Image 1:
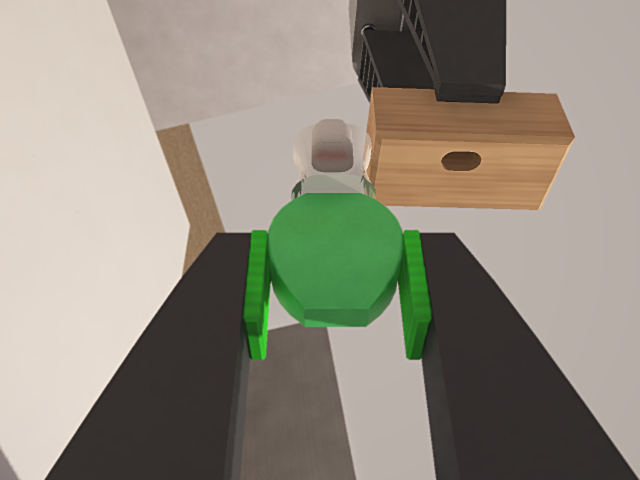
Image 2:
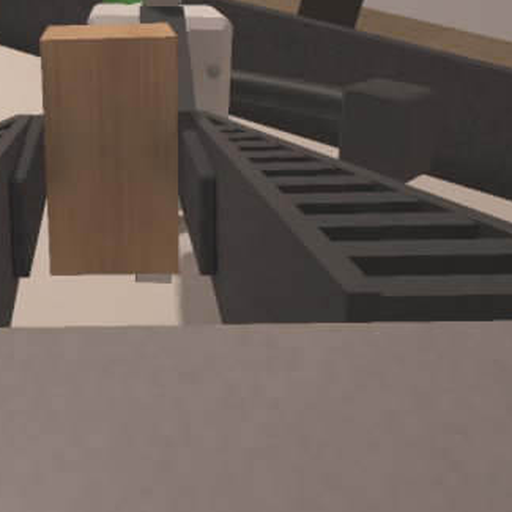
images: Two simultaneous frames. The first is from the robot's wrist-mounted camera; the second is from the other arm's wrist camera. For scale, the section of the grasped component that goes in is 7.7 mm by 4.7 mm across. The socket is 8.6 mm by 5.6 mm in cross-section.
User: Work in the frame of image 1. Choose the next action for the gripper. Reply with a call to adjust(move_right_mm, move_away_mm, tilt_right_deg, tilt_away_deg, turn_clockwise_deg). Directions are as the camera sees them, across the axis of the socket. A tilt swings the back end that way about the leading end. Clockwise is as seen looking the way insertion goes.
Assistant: adjust(24.9, 17.6, 0, 0, 3)
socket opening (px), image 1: [461, 161]
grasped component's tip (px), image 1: [331, 126]
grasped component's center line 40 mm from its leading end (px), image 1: [335, 296]
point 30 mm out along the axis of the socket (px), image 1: [486, 274]
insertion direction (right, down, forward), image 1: [0.00, -0.77, 0.64]
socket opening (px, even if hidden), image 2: [133, 138]
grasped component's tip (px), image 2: [189, 265]
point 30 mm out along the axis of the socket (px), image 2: [128, 96]
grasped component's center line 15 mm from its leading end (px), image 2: [181, 229]
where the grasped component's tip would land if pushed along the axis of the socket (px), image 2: [192, 273]
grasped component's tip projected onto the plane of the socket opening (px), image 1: [331, 115]

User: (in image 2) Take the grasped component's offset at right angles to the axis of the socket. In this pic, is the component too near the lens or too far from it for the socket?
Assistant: Too far
